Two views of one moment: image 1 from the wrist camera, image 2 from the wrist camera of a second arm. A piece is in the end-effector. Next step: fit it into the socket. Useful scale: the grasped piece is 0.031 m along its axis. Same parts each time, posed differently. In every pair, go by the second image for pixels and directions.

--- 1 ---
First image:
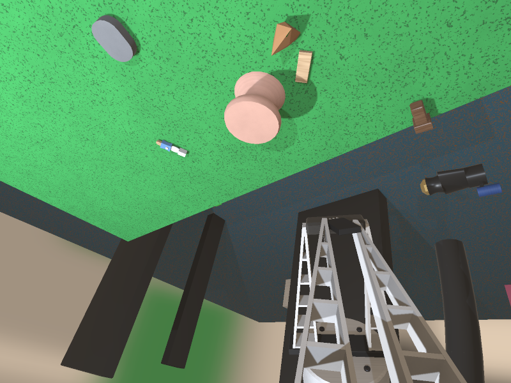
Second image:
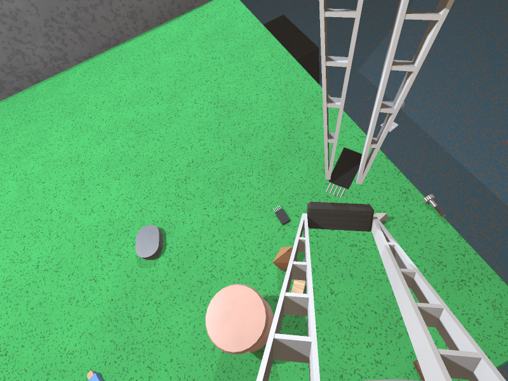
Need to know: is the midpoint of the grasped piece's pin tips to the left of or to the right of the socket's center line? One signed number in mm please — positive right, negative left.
-5.9

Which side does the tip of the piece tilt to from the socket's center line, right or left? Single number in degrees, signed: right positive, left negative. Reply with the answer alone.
-19

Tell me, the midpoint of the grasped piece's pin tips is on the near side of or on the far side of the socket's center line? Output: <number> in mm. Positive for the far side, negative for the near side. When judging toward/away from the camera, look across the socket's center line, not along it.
7.2

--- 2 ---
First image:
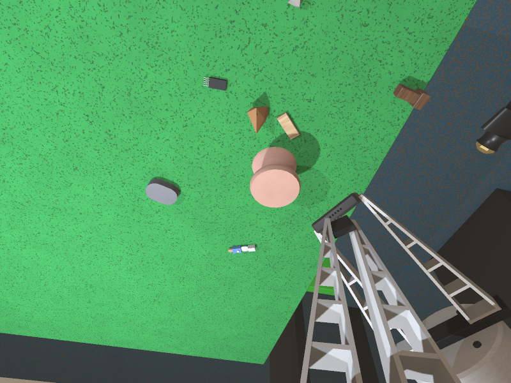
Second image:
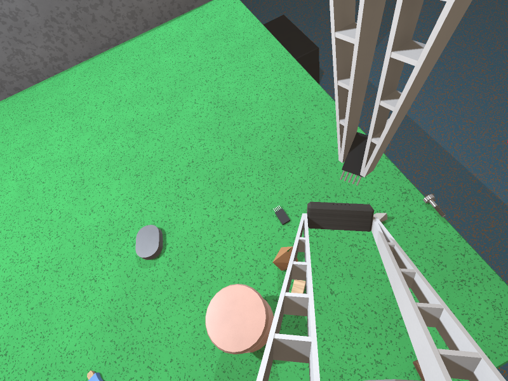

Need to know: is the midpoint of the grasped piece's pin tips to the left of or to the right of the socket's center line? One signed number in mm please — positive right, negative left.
2.6

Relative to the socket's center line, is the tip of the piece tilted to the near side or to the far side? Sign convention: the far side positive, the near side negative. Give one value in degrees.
15

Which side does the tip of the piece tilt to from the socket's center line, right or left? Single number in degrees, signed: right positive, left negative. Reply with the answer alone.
-14

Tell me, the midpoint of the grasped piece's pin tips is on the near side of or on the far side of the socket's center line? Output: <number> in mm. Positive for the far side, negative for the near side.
-3.6

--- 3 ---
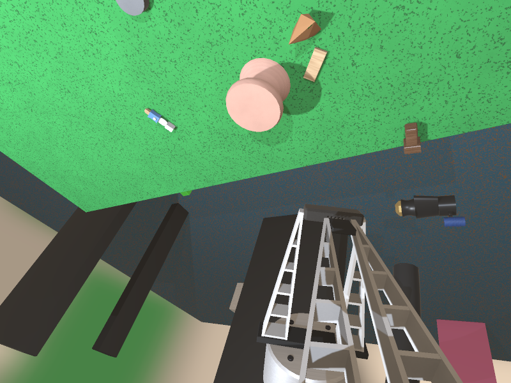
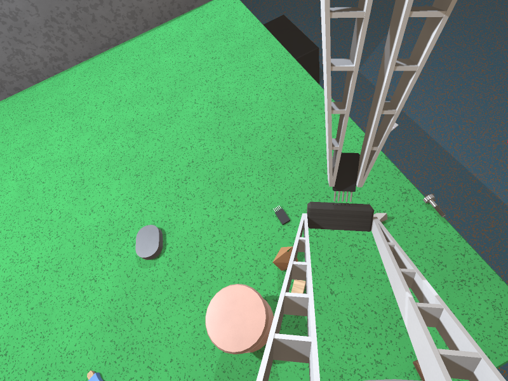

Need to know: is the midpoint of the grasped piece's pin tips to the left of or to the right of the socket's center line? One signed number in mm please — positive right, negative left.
0.1

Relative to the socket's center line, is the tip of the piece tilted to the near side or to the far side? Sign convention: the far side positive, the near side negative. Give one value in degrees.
0

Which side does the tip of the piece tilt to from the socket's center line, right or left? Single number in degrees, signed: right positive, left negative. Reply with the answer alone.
0

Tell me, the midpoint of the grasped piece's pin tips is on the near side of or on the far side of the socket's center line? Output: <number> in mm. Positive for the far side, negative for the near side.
0.0
